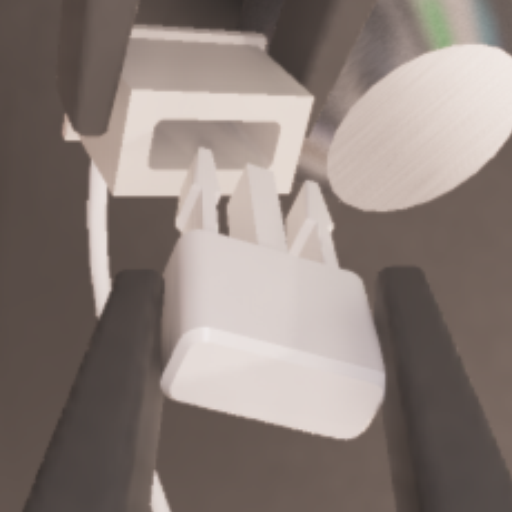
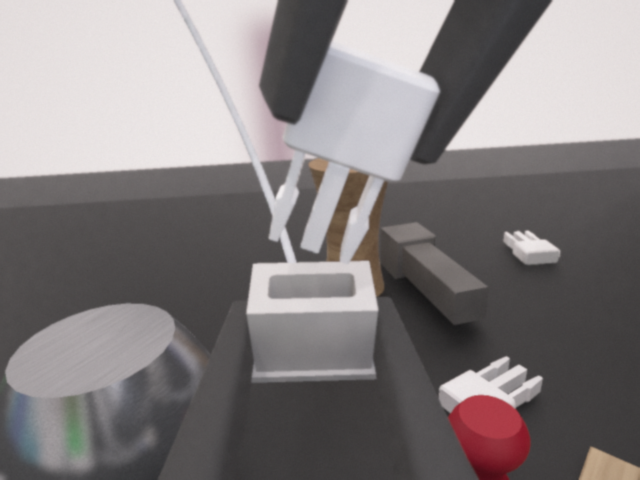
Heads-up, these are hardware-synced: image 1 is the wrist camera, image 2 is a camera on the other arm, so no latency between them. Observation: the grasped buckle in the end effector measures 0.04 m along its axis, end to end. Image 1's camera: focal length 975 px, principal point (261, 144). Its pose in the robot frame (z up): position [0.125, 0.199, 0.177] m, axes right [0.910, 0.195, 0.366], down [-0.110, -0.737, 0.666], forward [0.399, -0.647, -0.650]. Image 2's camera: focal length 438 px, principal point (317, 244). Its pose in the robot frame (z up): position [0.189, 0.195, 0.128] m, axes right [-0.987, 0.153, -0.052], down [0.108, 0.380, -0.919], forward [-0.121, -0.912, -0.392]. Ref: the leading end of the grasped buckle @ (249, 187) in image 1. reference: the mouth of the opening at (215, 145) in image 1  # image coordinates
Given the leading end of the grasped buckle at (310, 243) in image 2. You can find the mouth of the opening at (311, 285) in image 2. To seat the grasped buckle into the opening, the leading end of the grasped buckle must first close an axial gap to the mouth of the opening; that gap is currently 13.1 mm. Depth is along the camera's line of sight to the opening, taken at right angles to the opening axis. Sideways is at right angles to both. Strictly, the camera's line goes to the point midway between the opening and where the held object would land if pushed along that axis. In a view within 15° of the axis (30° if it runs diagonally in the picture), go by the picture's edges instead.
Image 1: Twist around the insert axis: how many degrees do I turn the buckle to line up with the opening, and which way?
9°, counterclockwise

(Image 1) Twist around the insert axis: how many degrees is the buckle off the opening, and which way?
9°, clockwise

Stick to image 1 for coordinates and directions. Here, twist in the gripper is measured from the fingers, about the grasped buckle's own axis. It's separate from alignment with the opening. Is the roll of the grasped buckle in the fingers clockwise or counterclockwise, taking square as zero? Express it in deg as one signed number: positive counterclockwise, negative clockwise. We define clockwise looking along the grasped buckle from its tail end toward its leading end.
-23

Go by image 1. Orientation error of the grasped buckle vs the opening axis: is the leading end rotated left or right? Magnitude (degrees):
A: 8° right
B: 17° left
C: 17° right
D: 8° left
C

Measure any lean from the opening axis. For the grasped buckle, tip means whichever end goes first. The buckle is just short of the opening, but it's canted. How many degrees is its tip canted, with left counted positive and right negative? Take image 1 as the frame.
-17°

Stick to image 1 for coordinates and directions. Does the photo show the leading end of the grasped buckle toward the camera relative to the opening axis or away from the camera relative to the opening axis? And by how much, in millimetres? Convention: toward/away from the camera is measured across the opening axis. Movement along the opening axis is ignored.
0.0 mm

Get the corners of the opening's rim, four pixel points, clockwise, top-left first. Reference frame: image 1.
(155, 118), (283, 121), (271, 170), (145, 170)

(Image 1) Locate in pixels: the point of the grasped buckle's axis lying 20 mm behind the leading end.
(261, 274)

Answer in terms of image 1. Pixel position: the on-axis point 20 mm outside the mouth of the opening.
(269, 211)

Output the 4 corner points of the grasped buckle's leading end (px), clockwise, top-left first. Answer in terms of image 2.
(275, 222), (349, 247), (348, 264), (268, 238)

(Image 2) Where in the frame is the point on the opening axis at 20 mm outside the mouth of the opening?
(310, 218)

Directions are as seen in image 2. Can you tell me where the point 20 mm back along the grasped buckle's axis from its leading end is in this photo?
(339, 162)

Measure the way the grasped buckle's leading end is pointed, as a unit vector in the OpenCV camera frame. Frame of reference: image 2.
[-0.30, 0.81, 0.51]

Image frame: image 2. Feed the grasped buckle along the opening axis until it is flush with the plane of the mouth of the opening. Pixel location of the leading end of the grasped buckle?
(311, 285)

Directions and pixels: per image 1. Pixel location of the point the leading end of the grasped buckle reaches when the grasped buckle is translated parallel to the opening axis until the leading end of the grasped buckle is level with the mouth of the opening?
(215, 145)

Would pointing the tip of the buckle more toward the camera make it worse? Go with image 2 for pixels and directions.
Yes

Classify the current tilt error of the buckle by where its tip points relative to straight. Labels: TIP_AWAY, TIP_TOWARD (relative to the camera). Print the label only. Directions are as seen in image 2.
TIP_TOWARD
